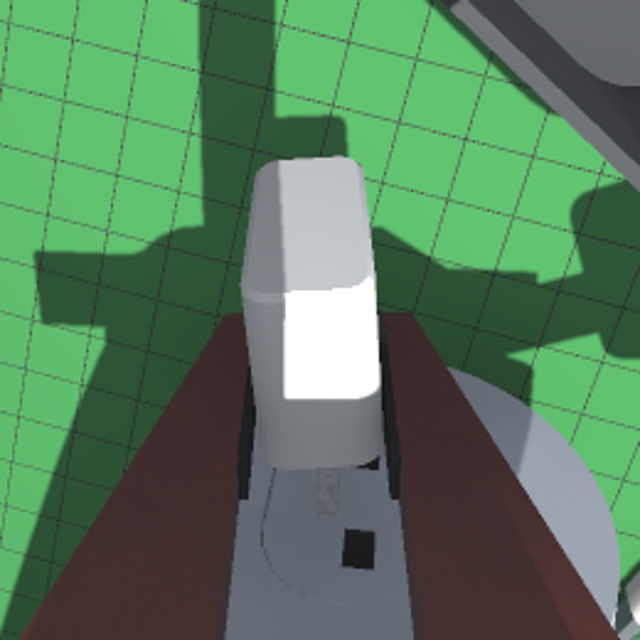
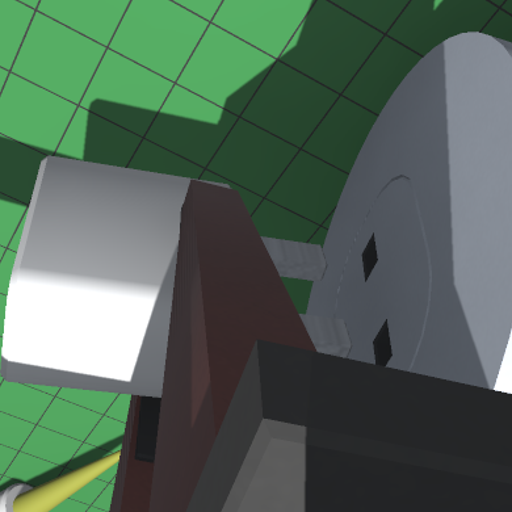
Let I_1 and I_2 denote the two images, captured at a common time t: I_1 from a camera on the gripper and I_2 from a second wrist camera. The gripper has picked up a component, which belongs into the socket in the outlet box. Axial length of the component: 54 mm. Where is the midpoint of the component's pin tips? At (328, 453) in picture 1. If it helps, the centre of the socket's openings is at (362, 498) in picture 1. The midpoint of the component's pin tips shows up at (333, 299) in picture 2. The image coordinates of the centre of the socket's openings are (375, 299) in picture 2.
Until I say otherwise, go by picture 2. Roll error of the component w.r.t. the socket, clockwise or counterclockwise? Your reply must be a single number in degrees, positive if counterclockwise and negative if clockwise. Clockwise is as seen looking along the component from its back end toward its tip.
+6
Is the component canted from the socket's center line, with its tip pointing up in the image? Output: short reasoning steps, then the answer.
Tip at (333, 299)
50 mm back along its center line: (45, 260)
If it were straight, that would be at (53, 226)
The difference has a component of 34.8 px down in the image
At about 6.05 px/mm, that's 34.8 / 6.05 = 5.8 mm
Its back end leans asin(5.8 / 50) = 7° that way, so its tip points up in the image
Answer: yes
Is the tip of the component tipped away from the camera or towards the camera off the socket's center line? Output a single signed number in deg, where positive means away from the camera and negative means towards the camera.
+3
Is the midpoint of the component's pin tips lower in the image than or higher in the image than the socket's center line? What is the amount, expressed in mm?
lower, 1.8 mm
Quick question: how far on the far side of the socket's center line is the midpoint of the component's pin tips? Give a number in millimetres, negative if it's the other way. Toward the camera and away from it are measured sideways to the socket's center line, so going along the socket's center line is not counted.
+8.8
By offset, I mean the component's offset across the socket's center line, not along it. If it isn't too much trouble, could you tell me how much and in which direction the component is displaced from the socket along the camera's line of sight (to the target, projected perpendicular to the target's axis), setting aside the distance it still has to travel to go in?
8.8 mm away from the camera
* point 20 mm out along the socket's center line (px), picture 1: (364, 407)
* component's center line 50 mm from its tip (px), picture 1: (309, 233)
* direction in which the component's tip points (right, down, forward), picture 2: [0.97, 0.14, 0.19]
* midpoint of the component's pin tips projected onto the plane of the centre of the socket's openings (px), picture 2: (356, 305)
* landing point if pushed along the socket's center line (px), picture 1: (328, 471)
